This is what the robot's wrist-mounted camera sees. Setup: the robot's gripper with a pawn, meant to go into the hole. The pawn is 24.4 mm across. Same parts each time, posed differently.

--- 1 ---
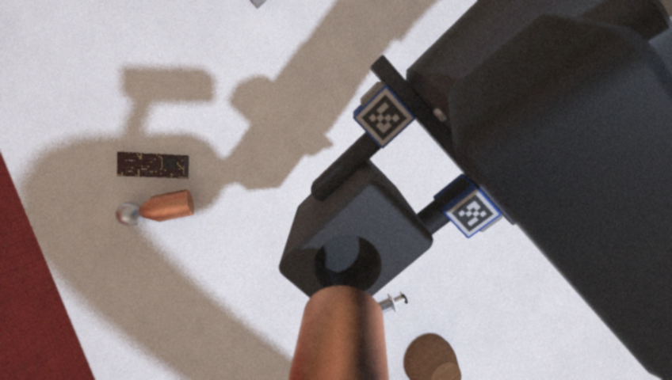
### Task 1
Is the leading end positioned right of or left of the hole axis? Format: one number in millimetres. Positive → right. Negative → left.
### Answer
-3
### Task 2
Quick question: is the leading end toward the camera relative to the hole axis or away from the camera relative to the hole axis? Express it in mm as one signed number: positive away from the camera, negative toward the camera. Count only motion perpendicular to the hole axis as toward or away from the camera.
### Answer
4
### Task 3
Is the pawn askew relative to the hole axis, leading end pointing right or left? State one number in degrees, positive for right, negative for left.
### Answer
5
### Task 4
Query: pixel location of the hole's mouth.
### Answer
(347, 266)

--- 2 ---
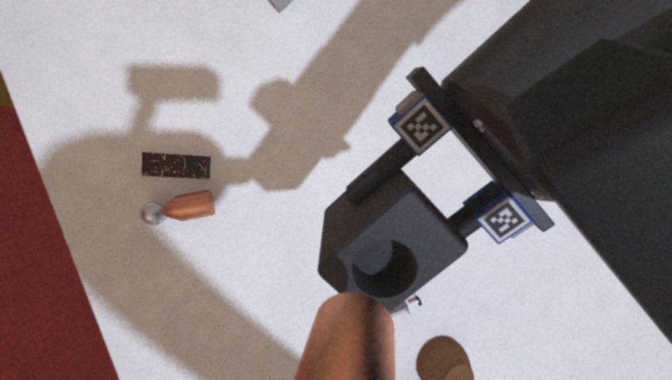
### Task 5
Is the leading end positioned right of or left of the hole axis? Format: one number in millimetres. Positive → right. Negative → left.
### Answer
-13
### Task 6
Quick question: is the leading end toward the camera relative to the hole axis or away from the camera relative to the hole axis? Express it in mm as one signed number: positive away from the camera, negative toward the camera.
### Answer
2
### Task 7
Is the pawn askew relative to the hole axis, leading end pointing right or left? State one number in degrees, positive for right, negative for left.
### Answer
9
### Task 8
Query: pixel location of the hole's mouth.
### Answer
(384, 269)

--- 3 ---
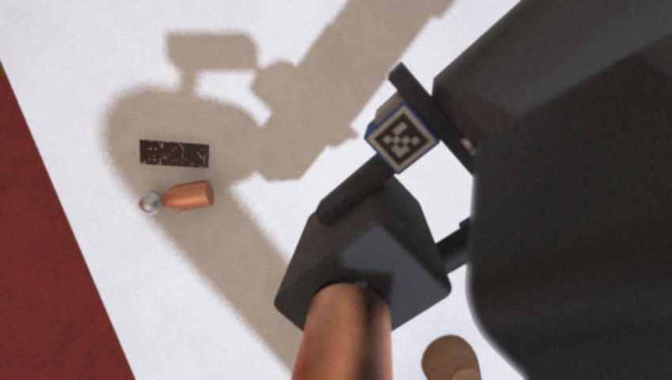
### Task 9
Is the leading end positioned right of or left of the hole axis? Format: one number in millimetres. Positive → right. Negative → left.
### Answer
0
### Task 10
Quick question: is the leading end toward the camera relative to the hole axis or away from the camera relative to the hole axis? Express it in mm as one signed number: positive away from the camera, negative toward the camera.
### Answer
-4
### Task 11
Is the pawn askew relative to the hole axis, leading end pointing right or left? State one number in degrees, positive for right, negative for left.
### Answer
2
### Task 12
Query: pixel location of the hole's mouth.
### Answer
(349, 309)

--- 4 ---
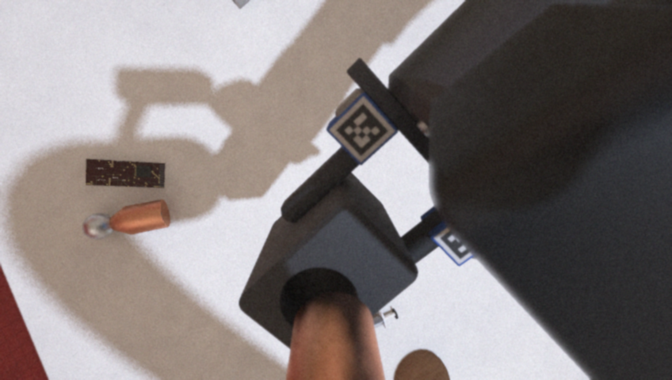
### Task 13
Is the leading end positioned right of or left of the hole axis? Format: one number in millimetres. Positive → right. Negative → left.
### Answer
5
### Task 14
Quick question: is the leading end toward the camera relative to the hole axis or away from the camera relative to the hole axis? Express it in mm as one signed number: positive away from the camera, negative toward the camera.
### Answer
5
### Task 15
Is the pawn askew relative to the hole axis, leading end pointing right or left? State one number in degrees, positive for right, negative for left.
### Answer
0
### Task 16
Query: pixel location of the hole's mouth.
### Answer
(319, 302)

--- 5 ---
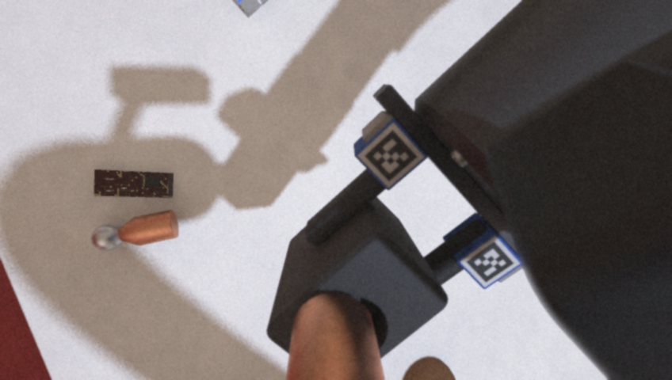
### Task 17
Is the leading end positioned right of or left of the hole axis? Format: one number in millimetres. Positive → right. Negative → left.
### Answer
-5
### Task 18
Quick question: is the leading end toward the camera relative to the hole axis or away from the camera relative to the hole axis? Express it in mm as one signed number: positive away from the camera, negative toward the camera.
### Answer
-3
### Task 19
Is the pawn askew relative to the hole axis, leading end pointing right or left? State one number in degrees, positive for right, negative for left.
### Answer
0
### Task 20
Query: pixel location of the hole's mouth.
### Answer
(348, 330)

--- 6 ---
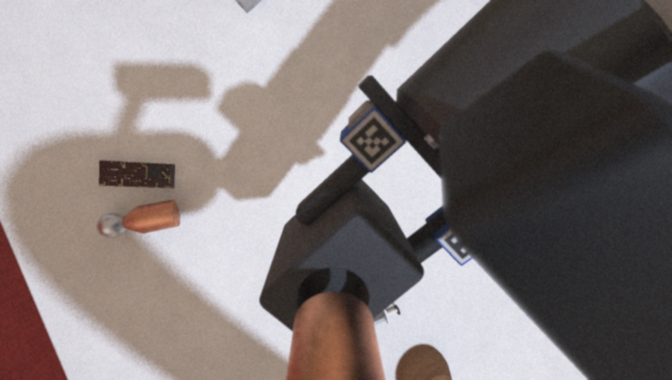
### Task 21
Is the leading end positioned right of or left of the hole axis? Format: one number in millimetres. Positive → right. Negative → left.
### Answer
0
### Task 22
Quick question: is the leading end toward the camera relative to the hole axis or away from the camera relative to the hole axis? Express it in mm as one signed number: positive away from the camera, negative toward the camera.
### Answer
0
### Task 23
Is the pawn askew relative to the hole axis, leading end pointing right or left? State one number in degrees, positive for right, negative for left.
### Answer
0
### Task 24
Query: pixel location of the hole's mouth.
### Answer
(333, 299)

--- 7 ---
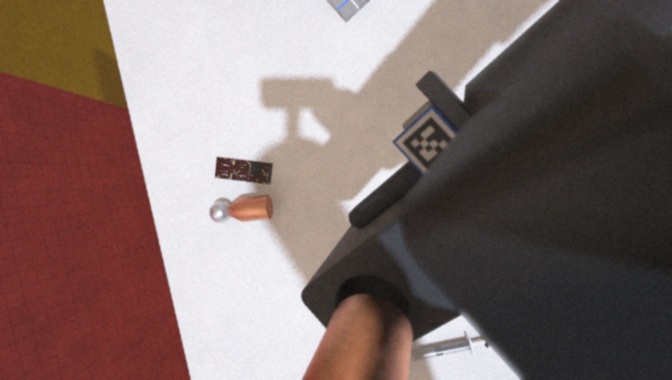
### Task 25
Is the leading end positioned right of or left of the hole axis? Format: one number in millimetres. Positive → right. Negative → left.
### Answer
2
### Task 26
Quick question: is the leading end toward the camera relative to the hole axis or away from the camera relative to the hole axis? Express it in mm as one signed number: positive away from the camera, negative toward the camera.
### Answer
1
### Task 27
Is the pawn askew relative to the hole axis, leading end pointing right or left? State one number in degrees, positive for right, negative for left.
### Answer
-1
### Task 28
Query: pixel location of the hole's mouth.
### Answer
(371, 309)
